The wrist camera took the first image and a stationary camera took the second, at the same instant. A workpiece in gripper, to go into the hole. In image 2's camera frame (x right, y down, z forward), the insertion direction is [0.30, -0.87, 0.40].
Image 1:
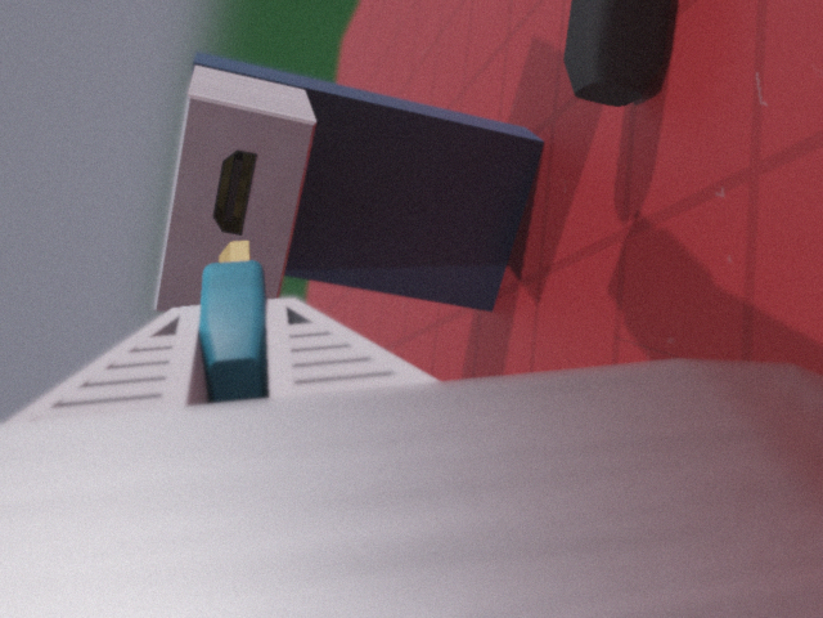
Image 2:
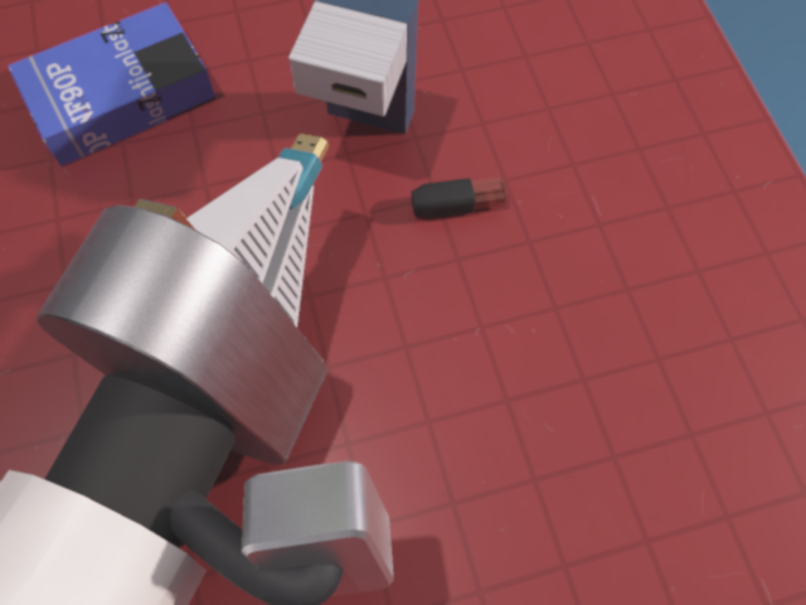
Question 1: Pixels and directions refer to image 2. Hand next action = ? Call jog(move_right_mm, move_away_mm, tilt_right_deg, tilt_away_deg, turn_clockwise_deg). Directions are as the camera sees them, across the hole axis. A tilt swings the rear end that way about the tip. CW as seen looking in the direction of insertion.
jog(5.6, -3.8, 4, -2, 16)
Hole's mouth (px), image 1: (233, 192)
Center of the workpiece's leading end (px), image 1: (238, 283)
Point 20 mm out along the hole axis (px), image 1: (233, 228)
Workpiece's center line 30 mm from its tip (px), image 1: (238, 391)
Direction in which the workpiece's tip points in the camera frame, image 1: [-0.16, -0.48, 0.86]
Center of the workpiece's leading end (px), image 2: (312, 139)
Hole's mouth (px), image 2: (348, 90)
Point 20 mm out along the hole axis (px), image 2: (332, 128)
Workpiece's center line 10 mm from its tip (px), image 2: (302, 158)
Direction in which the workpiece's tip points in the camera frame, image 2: [0.37, -0.85, 0.37]
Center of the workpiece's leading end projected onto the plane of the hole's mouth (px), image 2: (334, 89)
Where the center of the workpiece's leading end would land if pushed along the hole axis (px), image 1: (238, 229)
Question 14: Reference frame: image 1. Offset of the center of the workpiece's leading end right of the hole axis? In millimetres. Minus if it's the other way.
1
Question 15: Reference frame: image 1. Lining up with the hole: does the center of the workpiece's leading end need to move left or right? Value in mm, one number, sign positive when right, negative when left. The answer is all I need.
-1
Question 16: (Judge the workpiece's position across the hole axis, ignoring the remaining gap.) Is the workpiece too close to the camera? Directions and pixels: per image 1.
No.
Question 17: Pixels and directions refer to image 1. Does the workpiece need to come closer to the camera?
Yes.
